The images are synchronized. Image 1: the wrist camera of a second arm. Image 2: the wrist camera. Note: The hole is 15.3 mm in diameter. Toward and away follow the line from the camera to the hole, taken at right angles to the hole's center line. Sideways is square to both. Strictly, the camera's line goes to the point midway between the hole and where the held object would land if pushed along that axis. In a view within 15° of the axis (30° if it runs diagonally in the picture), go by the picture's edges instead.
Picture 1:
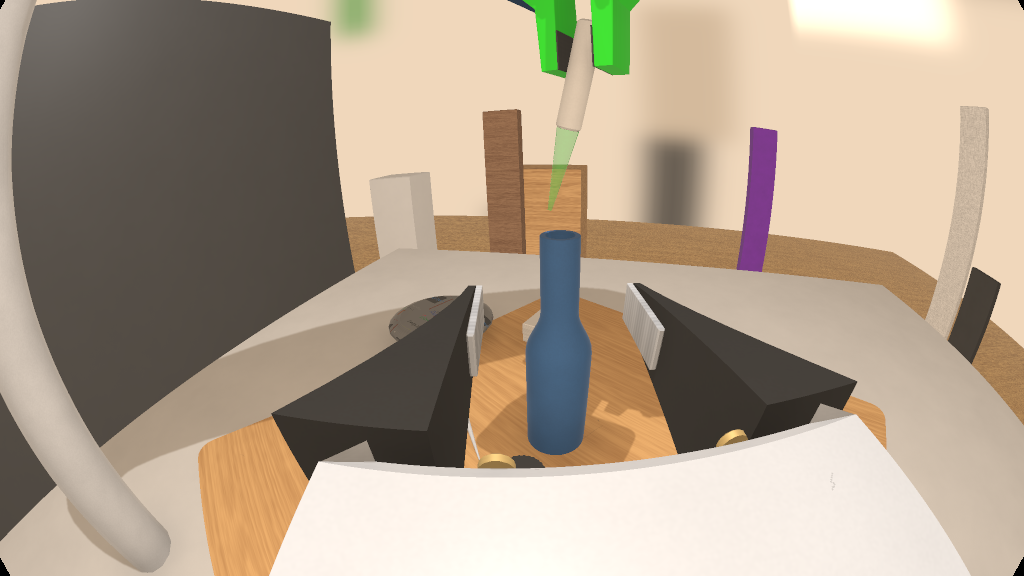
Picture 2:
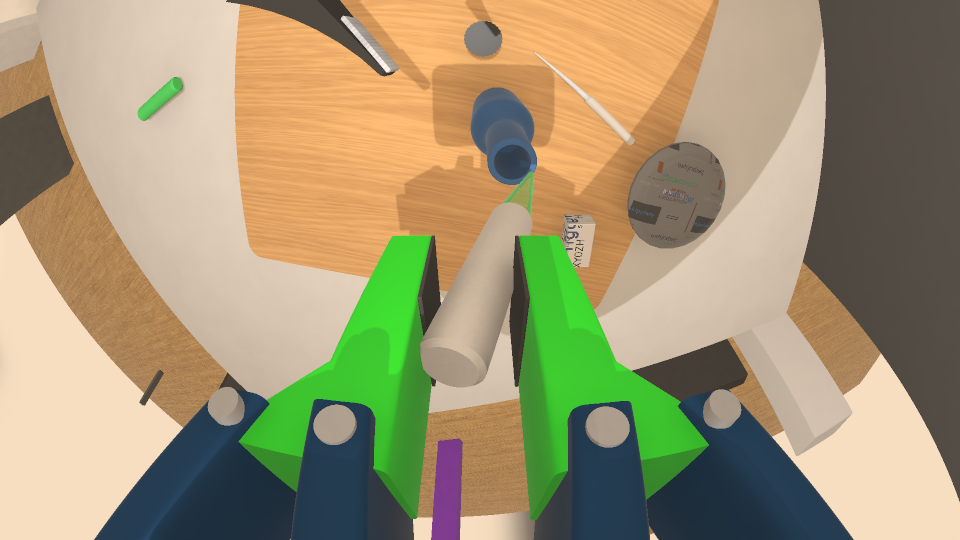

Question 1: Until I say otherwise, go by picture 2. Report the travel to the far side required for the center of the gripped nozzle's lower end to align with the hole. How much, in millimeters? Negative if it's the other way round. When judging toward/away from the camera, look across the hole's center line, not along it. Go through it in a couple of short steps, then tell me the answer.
Picture 2: tip at (531, 174), hole at (512, 162)
Picture 1: tip at (549, 210), hole at (560, 234)
Let g be the gap along the axis, d the offset away from picture 2's camera, and s the offset to the right in picture 2
s ≈ 5.6 mm
In picture 2 it looks 6.2 mm out along the axis: 0.32 g + 0.95 d - 0.06 s = 6.2
In picture 1 it looks 12.3 mm out along the axis: 0.97 g + 0.26 d + 0.03 s = 12.3
Solving: g = 11.7 mm, d = 2.9 mm
=> -2.9

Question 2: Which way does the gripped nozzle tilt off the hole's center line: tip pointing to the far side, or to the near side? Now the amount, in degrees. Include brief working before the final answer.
Tip at (531, 174)
50 mm back along its center line: (505, 236)
If it were straight, that would be at (557, 241)
The difference has a component of 16.6 px to the near side
At about 3.37 px/mm, that's 16.6 / 3.37 = 4.9 mm
Its back end leans asin(4.9 / 50) = 6° that way, so its tip points to the far side
=> Far side, 6 degrees

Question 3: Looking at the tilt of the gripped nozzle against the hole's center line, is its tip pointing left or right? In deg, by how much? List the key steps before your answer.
Tip at (531, 174)
50 mm back along its center line: (505, 236)
If it were straight, that would be at (557, 241)
The difference has a component of 47.8 px left
At about 3.93 px/mm, that's 47.8 / 3.93 = 12.2 mm
Its back end leans asin(12.2 / 50) = 14° that way, so its tip points right
=> Right, 14 degrees

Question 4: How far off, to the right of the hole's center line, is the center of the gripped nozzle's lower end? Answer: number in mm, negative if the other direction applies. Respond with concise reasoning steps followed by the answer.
Tip at (531, 174), hole at (512, 162)
Gap along the axis ≈ 11.8 mm
Pushed straight in, it lands at (527, 164)
Its miss has a component of 13.5 px right
Scale that way ≈ 2.42 px/mm
Offset = 13.5 / 2.42 = 5.6 mm
=> 5.6
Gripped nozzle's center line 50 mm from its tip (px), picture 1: (572, 110)
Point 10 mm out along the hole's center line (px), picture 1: (560, 215)
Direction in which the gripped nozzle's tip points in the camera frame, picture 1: [-0.17, 0.84, 0.52]
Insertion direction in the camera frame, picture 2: [0.00, -0.58, 0.81]
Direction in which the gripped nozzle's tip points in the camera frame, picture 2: [0.26, -0.56, 0.79]
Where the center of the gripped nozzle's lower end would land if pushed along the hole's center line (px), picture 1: (550, 232)
